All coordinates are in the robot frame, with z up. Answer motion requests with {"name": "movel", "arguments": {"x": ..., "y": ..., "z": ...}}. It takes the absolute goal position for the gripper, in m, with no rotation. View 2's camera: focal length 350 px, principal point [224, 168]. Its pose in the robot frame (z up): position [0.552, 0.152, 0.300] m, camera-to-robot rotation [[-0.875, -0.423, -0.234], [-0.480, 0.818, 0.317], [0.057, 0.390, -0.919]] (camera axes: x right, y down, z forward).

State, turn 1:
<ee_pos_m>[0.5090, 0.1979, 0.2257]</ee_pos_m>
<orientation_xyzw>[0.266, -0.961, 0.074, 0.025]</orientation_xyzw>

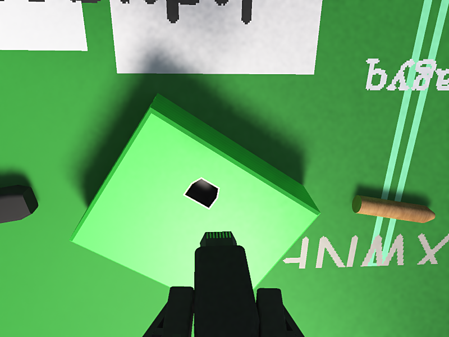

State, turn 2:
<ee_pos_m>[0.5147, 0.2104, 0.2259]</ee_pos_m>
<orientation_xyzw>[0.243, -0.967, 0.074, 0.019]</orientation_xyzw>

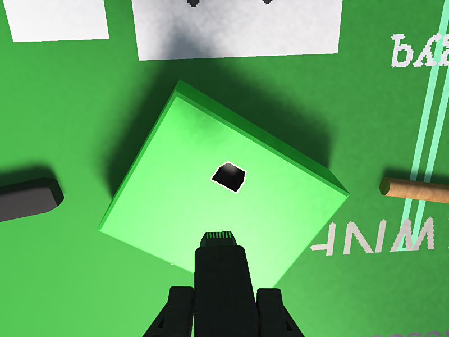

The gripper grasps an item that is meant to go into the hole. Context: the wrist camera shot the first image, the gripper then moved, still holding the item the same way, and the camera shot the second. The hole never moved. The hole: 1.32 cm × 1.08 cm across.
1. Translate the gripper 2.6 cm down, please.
{"name": "movel", "arguments": {"x": 0.5147, "y": 0.2104, "z": 0.1999}}

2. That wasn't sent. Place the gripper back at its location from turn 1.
{"name": "movel", "arguments": {"x": 0.5090, "y": 0.1979, "z": 0.2257}}
